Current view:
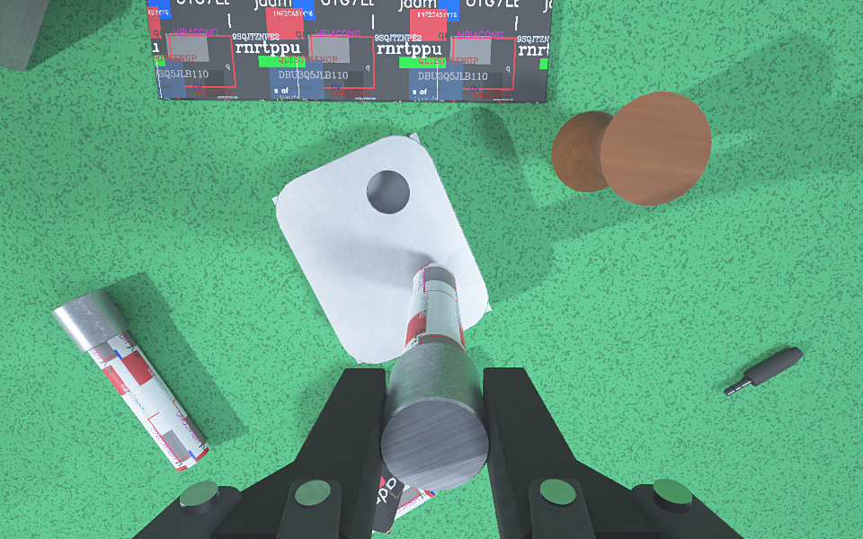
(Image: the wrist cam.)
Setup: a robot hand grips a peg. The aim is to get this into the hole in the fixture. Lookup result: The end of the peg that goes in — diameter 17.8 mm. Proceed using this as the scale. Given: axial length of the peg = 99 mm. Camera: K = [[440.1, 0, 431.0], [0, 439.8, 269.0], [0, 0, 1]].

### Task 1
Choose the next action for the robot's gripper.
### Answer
Tilt the peg's rear end 2.7° toward the top of the picture, pivoting on its leading end. Move the peg 0.0192 m left and 0.0365 m toward the top of the picture. Then slide it straight in.
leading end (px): (434, 284)
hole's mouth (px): (388, 192)
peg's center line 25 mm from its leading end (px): (434, 306)
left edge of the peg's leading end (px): (412, 284)
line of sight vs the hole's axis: 7.2°
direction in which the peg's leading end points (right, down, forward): [0.01, -0.29, 0.96]
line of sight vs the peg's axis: 18.8°
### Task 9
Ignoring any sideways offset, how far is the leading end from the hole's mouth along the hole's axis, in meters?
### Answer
Hard to tell when looking along the axis: probably 0.0010 to 0.0210 m. A look from the side would settle it.
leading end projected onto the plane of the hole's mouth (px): (434, 277)
